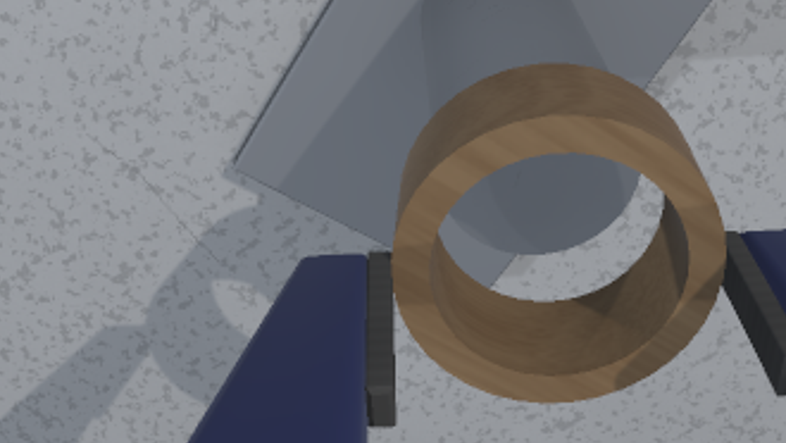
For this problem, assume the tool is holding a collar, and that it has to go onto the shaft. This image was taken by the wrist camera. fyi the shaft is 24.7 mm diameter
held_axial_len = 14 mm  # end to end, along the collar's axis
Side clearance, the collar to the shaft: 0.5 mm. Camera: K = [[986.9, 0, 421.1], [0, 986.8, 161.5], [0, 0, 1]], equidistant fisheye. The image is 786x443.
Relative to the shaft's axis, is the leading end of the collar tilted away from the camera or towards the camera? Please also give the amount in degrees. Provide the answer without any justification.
away, 4°
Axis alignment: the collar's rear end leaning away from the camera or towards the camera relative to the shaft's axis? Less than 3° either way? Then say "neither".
towards
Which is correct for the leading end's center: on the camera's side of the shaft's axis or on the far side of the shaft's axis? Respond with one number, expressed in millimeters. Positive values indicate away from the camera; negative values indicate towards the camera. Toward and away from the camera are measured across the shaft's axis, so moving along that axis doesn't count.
0
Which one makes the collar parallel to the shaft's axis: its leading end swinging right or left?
left
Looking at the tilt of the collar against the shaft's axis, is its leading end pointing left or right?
right
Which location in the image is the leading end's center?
[549, 204]
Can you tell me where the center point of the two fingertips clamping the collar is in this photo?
[556, 258]
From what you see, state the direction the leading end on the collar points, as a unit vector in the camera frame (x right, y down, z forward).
[0.04, -0.43, 0.90]
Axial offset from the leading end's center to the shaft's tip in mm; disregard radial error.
8 mm
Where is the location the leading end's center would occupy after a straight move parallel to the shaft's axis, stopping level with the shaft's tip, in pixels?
[539, 169]
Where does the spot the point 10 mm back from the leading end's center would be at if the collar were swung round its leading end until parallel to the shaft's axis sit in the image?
[563, 254]
